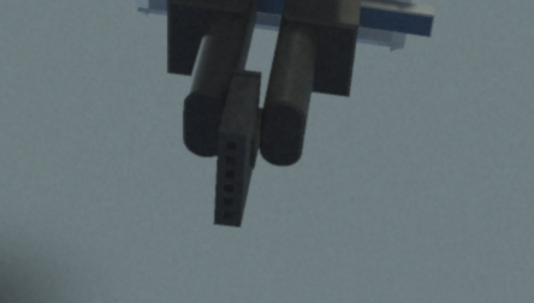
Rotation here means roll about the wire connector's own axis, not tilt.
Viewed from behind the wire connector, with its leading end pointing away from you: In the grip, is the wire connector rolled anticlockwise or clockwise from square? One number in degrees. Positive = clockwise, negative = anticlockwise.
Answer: 0

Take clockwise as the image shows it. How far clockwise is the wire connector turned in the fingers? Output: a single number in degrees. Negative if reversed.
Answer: 0

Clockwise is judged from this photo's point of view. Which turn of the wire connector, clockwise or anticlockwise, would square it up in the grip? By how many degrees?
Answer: 0°

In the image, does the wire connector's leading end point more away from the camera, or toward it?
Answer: Toward
